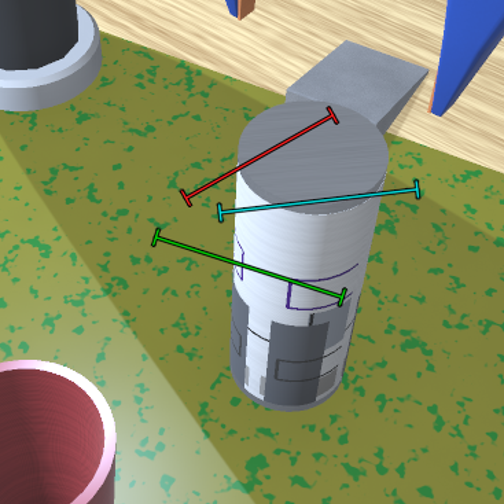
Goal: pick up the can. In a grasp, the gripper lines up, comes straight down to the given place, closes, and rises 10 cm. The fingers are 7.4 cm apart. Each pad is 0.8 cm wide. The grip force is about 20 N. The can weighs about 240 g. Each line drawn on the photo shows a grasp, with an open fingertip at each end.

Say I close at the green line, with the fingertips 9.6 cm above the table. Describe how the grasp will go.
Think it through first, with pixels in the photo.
Open fingertips: (155, 237) and (342, 297)
Way in: clear.
The fingers overlap it by 3.8 cm from their tips.
They only catch its edge, so the first finger pushes it aside.
Answer: A finger catches its edge, and pushes it aside.
